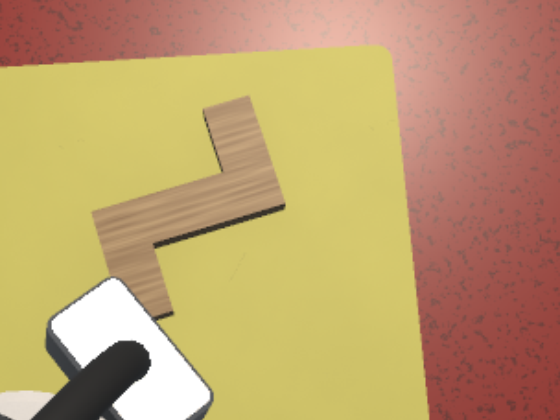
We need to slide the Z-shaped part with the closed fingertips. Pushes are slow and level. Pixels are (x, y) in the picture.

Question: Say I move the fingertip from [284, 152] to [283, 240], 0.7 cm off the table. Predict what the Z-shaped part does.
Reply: It slides, and turns clockwise by about 10° (seen from above).
